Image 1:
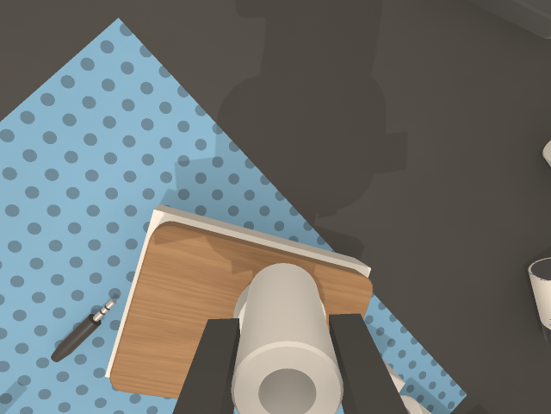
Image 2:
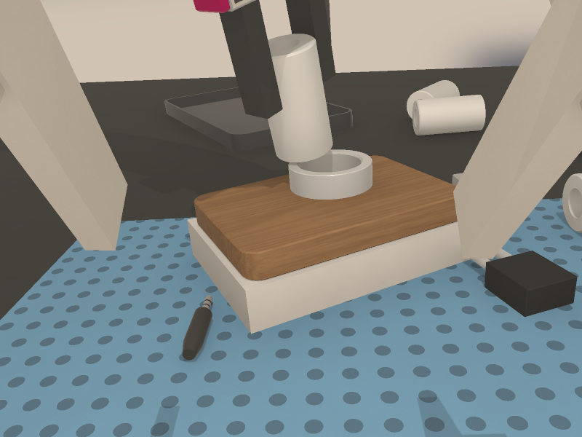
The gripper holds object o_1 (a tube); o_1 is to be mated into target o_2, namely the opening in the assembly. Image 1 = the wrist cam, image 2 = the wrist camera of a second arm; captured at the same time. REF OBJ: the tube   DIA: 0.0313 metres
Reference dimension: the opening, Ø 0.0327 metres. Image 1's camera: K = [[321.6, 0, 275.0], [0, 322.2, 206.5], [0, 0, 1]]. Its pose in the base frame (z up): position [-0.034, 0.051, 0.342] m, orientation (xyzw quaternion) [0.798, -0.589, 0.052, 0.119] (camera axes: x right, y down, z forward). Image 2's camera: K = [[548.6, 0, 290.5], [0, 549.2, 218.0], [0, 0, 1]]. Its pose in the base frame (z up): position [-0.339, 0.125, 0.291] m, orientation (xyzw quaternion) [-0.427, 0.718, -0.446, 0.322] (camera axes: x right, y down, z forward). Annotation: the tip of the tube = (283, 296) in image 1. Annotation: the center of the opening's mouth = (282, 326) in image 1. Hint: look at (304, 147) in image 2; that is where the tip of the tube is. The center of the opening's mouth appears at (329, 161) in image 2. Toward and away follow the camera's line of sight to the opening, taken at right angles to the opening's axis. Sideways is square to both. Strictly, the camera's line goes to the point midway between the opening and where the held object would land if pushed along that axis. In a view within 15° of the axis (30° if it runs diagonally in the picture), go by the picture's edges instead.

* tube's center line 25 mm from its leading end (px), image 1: (284, 328)
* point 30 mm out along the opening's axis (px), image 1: (302, 364)
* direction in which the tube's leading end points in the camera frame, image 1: [0.00, -0.21, 0.98]
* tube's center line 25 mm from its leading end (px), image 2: (295, 104)
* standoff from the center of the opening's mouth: 0.54 cm
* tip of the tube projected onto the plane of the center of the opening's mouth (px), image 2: (304, 156)
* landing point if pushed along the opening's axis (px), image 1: (280, 291)
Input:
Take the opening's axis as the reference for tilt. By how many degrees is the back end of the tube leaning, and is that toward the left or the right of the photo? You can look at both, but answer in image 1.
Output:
14°, toward the left.
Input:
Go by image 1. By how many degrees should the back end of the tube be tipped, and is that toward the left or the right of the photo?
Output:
14°, toward the right.
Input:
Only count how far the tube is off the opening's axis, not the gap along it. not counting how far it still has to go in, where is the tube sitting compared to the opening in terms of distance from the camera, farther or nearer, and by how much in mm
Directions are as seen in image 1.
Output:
nearer, 15.9 mm
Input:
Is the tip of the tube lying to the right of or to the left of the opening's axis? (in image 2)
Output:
left
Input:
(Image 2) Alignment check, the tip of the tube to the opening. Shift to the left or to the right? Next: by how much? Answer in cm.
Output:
right, 1.31 cm
